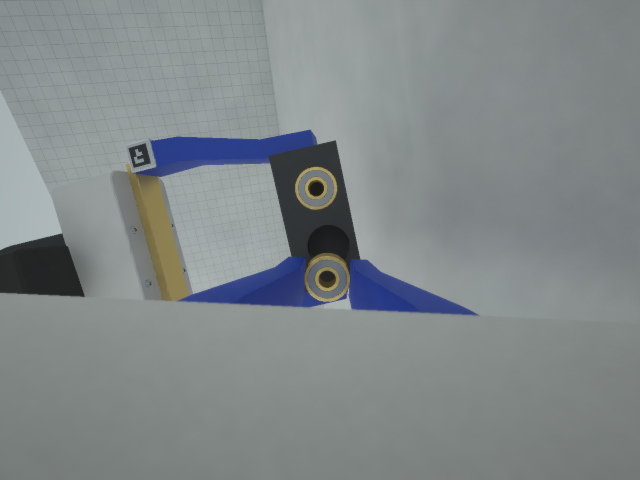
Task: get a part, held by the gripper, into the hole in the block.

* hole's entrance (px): (328, 246)
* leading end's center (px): (327, 274)
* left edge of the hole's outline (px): (307, 245)
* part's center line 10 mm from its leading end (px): (327, 278)
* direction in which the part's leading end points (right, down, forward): [0.04, -0.10, 0.99]

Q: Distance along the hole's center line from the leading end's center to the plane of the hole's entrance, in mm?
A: Hard to tell when looking along the axis: probably 1 to 19 mm. A side view would help.
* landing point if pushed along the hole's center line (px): (327, 271)

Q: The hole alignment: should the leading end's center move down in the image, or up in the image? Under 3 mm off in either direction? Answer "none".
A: up

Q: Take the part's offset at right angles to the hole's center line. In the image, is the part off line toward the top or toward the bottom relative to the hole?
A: Toward the bottom
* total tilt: 0.1°
